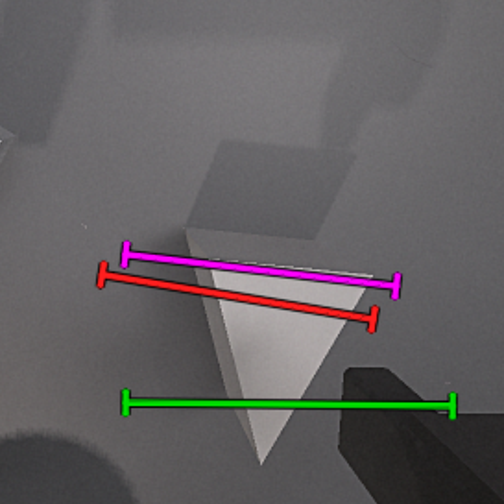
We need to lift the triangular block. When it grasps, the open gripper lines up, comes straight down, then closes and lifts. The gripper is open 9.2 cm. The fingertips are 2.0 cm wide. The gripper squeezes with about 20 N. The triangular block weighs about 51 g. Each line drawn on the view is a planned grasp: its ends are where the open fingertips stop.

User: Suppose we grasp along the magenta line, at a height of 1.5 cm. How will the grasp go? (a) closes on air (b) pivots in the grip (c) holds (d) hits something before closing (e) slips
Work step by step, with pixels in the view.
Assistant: Open fingertips: (125, 254) and (396, 286)
Way in: clear.
The fingers overlap it by 2.3 cm from their tips.
Width at the pads: 4.7 cm
Once gripped, the pads press on it head-on.
Weight: about 51 g
Center of mass: (258, 309), 1.5 cm horizontally from the middle of where it's gripped
The pads can hold that.
Answer: c
